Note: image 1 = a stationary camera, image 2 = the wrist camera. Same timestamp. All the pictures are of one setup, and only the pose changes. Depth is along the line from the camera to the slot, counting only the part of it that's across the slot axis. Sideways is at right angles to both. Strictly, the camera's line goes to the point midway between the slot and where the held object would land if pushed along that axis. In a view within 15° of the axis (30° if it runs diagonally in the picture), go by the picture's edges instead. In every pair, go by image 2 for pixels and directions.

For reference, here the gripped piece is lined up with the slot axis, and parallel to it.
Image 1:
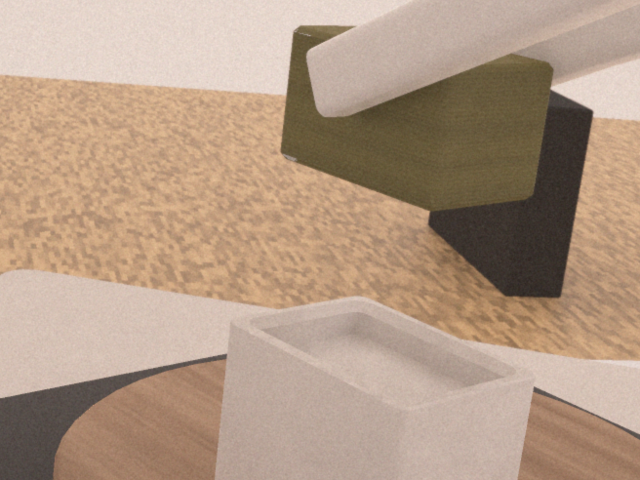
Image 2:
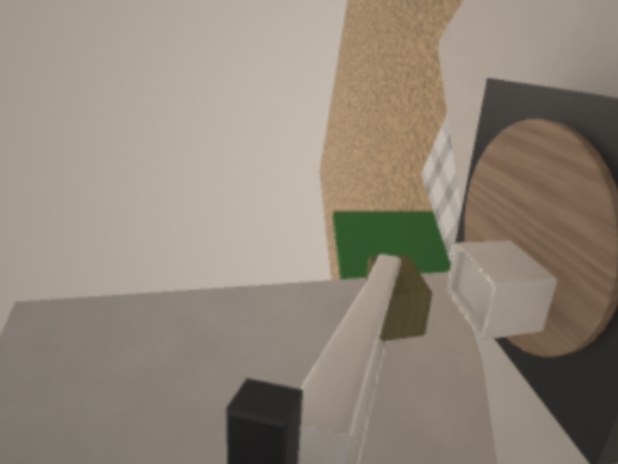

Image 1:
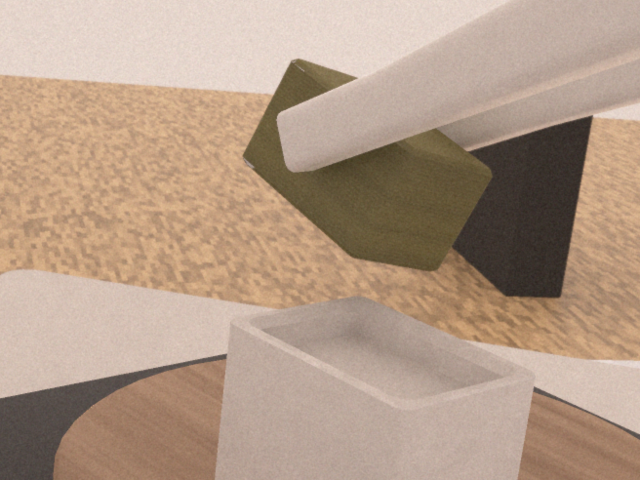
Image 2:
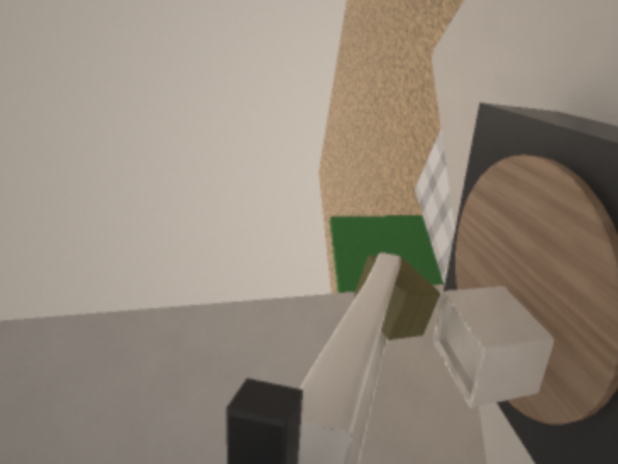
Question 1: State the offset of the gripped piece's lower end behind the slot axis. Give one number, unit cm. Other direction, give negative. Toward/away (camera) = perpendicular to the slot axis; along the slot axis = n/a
1.27

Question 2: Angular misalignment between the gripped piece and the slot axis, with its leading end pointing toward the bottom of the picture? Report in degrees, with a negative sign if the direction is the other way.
0.9

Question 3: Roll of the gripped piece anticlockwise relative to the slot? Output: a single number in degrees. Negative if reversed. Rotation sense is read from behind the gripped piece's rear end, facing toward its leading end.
0.0

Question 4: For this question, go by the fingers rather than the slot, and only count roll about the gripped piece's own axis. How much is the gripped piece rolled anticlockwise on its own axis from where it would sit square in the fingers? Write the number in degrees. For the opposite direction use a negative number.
-2.0

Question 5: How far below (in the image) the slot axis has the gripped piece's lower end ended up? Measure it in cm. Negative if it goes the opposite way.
-2.61
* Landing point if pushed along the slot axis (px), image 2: (437, 291)

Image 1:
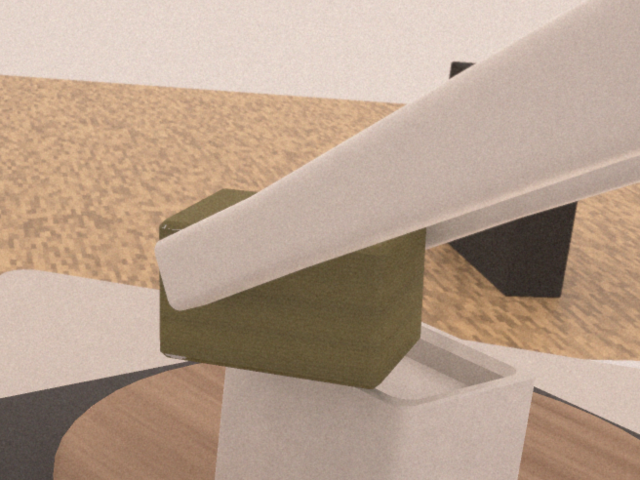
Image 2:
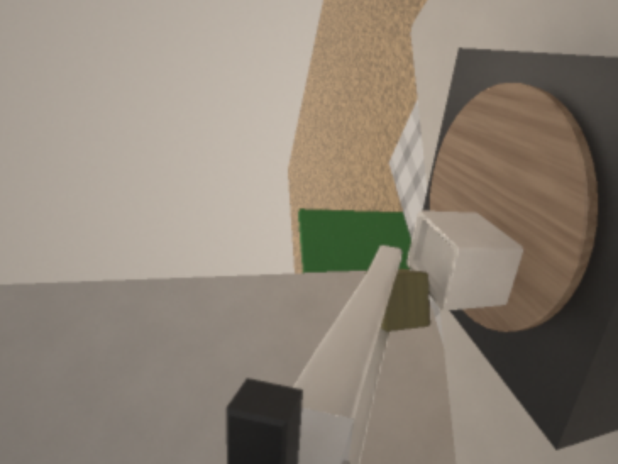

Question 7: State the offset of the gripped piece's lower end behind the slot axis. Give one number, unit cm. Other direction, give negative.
1.07

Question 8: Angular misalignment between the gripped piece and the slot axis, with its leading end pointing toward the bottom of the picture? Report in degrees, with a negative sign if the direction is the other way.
-1.2

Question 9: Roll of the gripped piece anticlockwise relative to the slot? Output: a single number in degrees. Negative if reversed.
28.5

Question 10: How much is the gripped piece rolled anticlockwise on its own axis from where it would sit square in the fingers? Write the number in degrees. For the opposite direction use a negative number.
28.5

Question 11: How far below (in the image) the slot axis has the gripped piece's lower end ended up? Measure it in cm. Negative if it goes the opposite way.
1.80
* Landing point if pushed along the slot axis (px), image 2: (421, 294)
